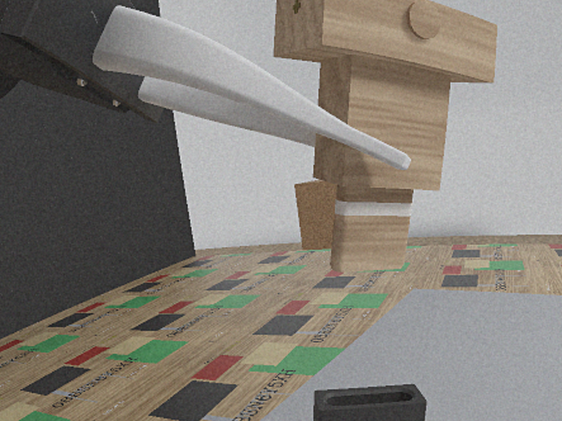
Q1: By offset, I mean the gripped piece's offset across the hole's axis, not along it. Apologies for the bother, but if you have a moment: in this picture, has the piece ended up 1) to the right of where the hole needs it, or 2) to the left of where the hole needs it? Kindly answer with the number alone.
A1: 2
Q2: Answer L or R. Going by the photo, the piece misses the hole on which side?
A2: L
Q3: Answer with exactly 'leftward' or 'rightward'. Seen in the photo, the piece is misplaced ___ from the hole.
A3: leftward
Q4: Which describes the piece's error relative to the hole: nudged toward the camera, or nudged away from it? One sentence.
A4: It's nudged away from the camera.
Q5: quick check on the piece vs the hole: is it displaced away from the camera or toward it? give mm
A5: away from the camera, 9.0 mm
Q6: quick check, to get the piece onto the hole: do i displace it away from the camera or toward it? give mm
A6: toward the camera, 9.0 mm
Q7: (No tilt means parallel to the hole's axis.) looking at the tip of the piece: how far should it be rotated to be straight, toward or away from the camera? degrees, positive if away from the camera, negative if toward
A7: -4°
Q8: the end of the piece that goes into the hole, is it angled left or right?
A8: left
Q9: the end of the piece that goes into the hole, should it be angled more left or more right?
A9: right
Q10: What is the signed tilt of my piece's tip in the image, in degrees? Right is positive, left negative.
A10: -6°
